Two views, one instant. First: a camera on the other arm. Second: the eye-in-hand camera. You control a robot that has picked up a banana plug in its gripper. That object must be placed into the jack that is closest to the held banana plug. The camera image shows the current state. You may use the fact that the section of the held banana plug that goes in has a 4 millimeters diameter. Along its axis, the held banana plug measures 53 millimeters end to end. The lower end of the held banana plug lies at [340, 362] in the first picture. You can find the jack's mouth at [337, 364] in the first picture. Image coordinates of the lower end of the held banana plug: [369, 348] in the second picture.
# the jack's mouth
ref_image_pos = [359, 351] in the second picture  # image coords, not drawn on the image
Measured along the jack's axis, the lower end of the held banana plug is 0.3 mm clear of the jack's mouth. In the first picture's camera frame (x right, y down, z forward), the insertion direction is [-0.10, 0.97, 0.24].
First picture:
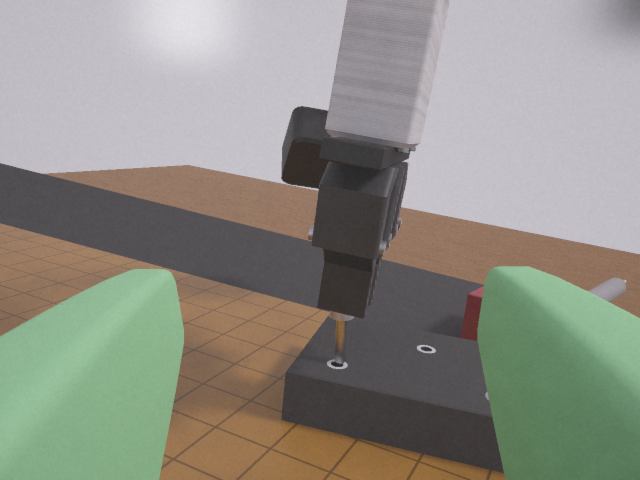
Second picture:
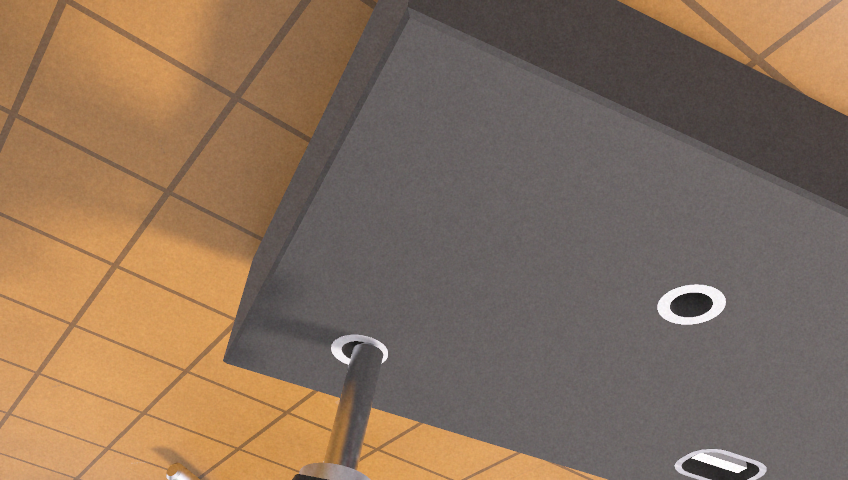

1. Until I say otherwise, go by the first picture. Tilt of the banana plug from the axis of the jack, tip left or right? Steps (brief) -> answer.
Tip at [340, 362]
10 mm back along its center line: [341, 336]
If it were straight, that would be at [343, 336]
The difference has a component of 2.1 px left
At about 2.8 px/mm, that's 2.1 / 2.8 = 0.8 mm
Its rear end leans asin(0.8 / 10) = 5° that way, so its tip points right
Answer: Right
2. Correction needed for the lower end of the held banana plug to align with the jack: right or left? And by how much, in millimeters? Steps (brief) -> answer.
Tip at [340, 362], jack at [337, 364]
Gap along the axis ≈ 0.3 mm
Pushed straight in, it lands at [340, 362]
Its miss has a component of 2.8 px right
Scale that way ≈ 2.78 px/mm
Offset = 2.8 / 2.78 = 1.0 mm
Answer: Left, 1.0 mm
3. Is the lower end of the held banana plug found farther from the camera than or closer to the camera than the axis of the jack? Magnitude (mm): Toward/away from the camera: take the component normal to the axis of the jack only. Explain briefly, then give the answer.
The first picture: tip at [340, 362], jack at [337, 364]
The second picture: tip at [369, 348], jack at [359, 351]
Let g be the gap along the axis, d the offset away from the first picture's camera, and s the offset to the right in the first picture
s ≈ 1.0 mm
In the first picture it looks 0.9 mm out along the axis: 0.9 g + 0.43 d = 0.9
In the second picture it looks -0.5 mm out along the axis: 0.84 g - 0.54 d + 0.06 s = -0.5
Solving: g = 0.3 mm, d = 1.5 mm
Answer: Farther, 1.5 mm
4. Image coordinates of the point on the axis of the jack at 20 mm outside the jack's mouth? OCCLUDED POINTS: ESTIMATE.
[343, 312]
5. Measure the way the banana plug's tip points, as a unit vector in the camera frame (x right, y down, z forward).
[-0.02, 0.96, 0.27]
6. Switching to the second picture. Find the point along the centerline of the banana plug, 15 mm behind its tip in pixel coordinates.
[342, 456]
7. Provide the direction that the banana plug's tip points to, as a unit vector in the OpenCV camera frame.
[0.16, -0.75, 0.65]
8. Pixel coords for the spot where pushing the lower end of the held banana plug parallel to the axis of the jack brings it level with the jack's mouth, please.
[369, 347]
